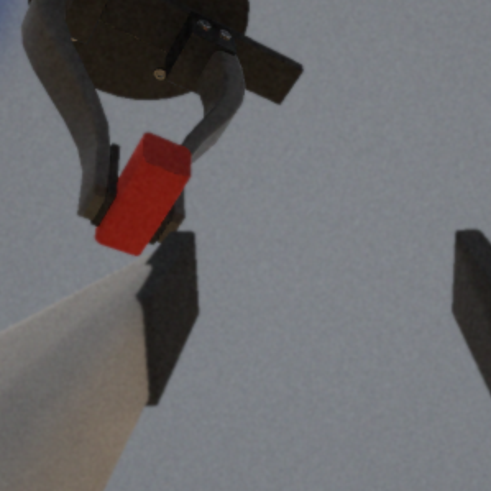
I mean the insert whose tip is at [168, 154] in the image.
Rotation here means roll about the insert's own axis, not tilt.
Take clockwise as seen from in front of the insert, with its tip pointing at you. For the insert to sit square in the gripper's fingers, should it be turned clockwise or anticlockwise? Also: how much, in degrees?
1 degree anticlockwise
